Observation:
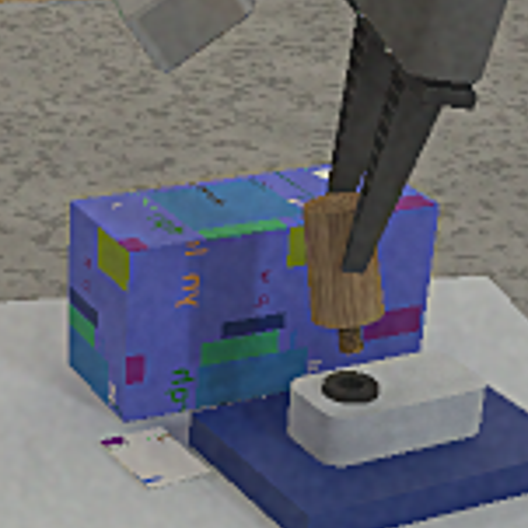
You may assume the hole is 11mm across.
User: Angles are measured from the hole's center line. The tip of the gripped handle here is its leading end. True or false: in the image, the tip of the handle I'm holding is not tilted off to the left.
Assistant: True
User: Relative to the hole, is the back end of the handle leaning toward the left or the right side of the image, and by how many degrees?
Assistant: Toward the left side, 11 degrees
